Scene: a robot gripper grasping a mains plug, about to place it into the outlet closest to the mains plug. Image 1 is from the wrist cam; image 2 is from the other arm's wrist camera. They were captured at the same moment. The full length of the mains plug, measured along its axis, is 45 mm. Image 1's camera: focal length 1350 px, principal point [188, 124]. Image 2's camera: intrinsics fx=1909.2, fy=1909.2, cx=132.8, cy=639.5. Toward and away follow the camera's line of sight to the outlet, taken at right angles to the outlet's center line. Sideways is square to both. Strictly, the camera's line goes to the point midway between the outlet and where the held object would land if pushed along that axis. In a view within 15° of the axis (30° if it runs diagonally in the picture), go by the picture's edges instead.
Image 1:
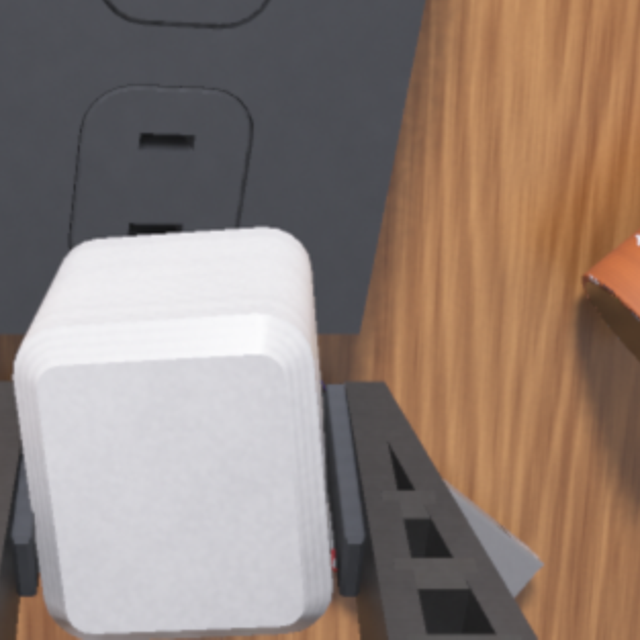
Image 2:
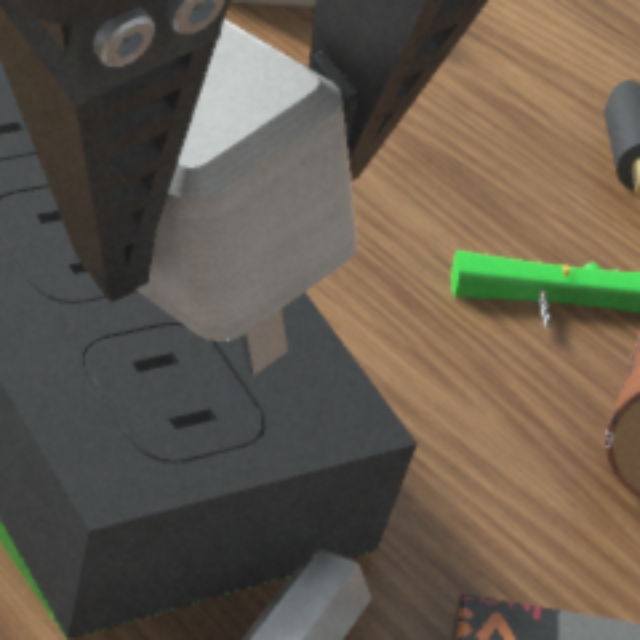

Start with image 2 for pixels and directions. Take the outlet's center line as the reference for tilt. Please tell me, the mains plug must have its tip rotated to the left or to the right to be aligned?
To the left.

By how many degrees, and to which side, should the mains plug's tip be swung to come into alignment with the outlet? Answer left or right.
18 degrees, left

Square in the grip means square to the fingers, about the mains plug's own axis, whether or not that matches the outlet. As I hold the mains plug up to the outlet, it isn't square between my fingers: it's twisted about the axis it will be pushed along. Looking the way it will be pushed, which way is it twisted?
Counterclockwise

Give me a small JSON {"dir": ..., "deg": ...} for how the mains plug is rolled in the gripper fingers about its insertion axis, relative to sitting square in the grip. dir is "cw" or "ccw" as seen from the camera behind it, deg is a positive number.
{"dir": "ccw", "deg": 6}

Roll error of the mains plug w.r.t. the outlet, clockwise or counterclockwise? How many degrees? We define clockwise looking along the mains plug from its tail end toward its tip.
12° counterclockwise

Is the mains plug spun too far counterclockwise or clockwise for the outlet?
Counterclockwise

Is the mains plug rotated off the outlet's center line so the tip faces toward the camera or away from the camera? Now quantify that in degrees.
5° away

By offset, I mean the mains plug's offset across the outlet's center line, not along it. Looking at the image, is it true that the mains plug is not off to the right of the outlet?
No

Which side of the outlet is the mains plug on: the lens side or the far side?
the lens side

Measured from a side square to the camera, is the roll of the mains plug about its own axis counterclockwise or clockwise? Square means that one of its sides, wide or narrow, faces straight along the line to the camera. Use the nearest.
counterclockwise

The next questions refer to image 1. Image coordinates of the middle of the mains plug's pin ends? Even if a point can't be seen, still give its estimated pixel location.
[205, 309]

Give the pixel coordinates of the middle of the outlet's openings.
[160, 188]

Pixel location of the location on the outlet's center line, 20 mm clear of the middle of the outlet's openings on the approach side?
[194, 261]

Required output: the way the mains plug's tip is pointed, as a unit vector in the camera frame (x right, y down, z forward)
[0.08, -0.24, 0.97]

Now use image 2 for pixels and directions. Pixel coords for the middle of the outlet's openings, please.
[174, 390]

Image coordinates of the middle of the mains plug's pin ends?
[238, 341]

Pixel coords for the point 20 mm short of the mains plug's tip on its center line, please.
[219, 235]

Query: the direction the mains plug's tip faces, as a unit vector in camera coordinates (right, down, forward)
[0.18, 0.60, 0.78]

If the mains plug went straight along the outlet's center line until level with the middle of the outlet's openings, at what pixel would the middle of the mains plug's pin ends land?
[217, 423]

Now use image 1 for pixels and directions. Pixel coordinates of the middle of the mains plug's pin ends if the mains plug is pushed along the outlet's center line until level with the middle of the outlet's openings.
[177, 245]

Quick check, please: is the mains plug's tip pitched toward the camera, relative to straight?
No

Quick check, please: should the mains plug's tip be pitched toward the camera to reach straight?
Yes
